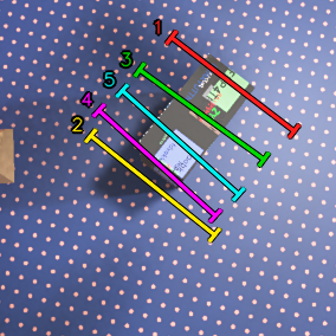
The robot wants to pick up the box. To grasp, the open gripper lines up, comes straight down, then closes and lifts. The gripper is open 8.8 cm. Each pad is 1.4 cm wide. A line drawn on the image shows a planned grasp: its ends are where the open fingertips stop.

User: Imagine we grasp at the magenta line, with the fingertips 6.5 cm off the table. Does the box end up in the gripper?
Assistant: Yes
